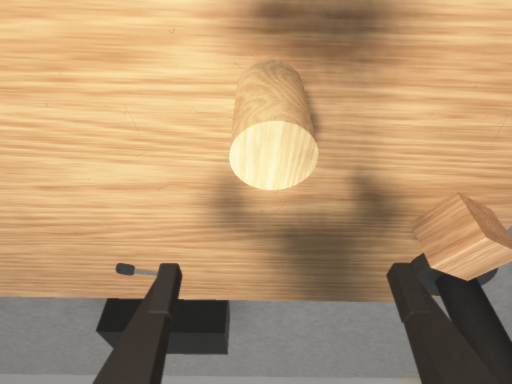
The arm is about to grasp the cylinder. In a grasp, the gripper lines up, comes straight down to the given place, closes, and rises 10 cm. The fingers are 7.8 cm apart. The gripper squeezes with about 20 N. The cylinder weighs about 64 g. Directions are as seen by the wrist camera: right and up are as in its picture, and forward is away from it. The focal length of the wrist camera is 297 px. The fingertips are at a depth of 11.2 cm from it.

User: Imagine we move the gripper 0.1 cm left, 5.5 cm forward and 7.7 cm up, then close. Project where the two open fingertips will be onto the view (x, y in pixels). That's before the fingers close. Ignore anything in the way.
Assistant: (203, 106) and (343, 105)

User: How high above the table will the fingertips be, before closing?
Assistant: 3.5 cm

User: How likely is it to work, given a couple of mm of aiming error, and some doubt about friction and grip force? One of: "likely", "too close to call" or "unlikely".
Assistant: likely

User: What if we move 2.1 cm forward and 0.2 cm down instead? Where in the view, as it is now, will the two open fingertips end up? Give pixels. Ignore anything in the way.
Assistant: (192, 262) and (367, 261)

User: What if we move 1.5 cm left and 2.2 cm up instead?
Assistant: (140, 210) and (348, 210)

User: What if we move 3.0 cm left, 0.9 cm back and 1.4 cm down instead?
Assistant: (88, 316) and (313, 316)
